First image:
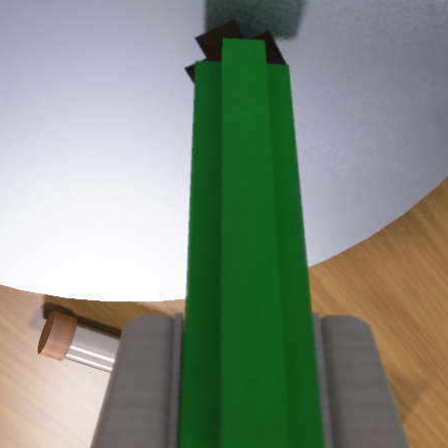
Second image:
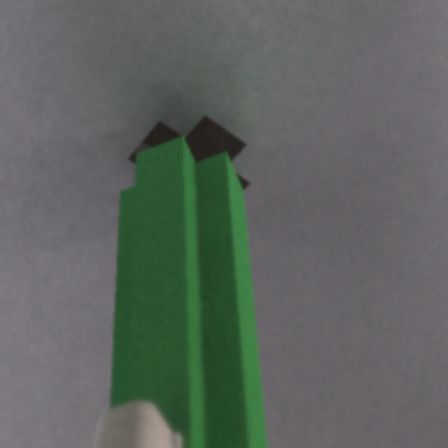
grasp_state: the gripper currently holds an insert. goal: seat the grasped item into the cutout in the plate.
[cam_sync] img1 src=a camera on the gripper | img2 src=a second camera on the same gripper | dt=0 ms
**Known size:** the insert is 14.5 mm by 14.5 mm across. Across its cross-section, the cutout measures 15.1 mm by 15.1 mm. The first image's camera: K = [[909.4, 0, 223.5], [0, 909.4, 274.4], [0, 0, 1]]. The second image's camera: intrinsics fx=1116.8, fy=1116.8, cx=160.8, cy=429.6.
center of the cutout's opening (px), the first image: [235, 66]
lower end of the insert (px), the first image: [240, 77]
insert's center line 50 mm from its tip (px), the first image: [246, 310]
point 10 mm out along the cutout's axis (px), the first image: [236, 101]
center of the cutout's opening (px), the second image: [189, 171]
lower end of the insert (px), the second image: [181, 187]
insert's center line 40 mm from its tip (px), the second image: [186, 402]
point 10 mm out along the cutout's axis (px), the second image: [191, 214]
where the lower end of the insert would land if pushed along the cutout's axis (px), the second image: [181, 168]
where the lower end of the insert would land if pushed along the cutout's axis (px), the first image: [240, 62]
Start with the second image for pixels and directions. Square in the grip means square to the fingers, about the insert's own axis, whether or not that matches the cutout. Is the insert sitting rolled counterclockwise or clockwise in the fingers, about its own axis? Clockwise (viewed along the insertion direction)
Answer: clockwise
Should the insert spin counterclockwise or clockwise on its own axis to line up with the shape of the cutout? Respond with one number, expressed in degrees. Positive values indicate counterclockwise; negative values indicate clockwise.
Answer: 30
